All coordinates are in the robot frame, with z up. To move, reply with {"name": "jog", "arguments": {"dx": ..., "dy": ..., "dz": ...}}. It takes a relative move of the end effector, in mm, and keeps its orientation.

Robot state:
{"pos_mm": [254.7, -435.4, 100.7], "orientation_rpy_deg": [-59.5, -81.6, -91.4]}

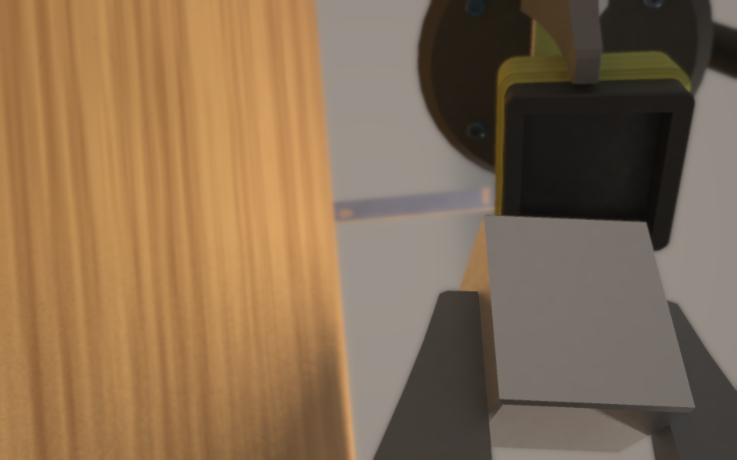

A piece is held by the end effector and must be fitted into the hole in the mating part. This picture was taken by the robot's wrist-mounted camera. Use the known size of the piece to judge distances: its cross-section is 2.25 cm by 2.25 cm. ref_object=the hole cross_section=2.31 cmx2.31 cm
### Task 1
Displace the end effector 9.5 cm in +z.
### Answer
{"name": "jog", "arguments": {"dx": 0.0, "dy": 0.0, "dz": 95.0}}
